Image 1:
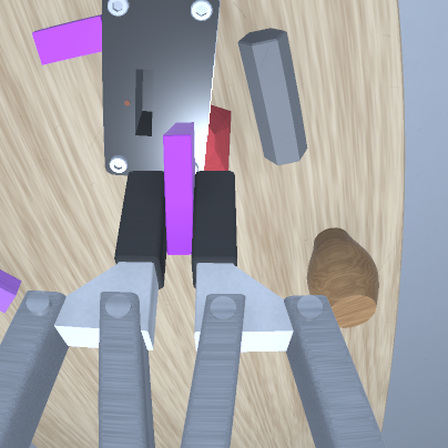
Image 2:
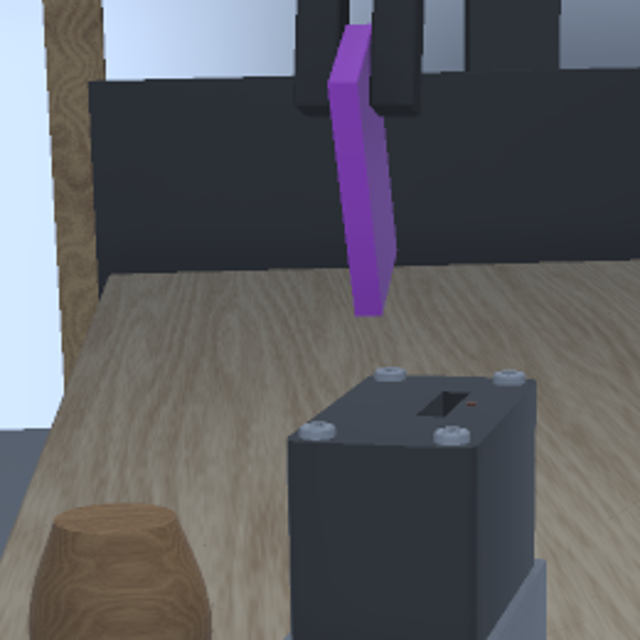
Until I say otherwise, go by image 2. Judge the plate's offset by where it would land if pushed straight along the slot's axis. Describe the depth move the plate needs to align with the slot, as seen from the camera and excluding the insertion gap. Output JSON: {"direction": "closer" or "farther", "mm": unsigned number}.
{"direction": "closer", "mm": 11.9}
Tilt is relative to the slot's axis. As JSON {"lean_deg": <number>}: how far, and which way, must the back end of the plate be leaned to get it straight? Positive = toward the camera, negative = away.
{"lean_deg": -23}
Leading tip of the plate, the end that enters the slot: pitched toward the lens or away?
Away
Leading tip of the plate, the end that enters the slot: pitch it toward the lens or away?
Toward the lens
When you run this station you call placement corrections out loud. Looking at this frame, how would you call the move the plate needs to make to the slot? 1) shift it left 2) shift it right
2
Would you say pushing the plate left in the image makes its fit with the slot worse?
Yes
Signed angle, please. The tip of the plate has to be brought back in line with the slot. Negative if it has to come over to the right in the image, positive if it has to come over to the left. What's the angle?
5°
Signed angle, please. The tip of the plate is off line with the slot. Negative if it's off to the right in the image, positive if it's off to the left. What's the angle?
-5°
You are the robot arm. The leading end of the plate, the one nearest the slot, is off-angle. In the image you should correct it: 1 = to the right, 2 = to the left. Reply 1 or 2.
2
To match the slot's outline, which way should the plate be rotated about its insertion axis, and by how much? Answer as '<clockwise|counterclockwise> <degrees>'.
clockwise 6
